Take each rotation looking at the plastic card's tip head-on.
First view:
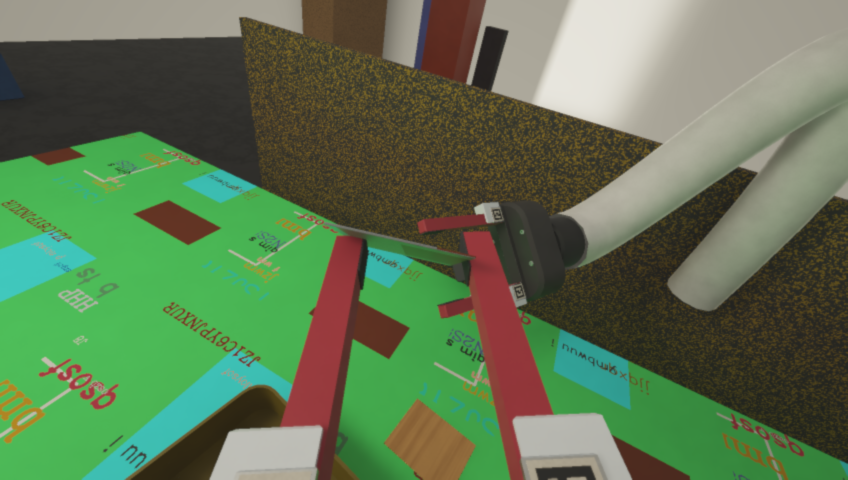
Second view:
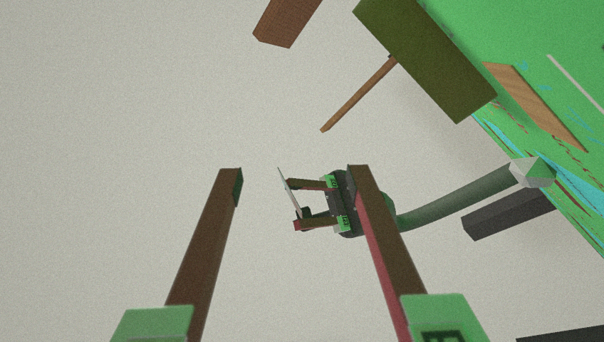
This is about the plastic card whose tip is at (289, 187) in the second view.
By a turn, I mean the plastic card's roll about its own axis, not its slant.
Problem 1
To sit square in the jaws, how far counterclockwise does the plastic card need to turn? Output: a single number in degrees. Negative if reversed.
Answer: -15
